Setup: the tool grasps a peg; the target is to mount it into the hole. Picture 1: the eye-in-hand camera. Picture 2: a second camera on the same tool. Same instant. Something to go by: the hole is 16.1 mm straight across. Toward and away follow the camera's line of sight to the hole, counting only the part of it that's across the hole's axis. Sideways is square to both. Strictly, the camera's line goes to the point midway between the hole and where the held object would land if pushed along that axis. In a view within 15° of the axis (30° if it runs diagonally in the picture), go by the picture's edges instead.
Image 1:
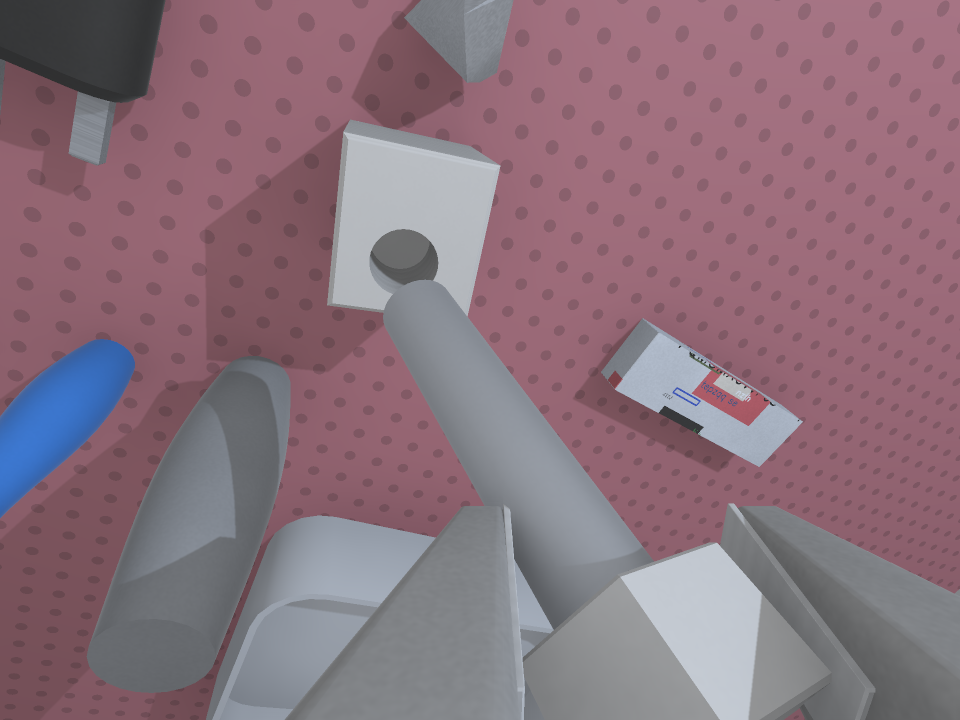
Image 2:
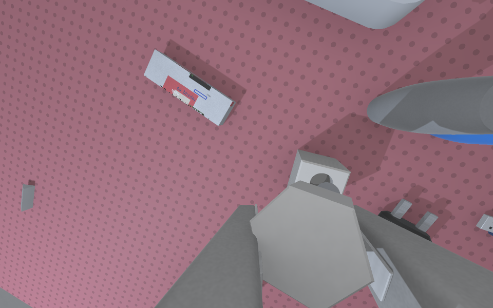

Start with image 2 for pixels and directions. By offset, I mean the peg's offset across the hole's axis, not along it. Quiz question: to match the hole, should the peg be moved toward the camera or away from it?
Away from it

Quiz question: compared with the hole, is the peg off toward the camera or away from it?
Toward it

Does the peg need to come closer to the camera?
No.

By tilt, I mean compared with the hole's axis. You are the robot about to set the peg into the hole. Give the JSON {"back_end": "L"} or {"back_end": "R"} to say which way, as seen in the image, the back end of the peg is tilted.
{"back_end": "L"}

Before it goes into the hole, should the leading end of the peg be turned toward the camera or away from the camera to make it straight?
toward

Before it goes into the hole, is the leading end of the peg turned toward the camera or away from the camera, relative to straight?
away
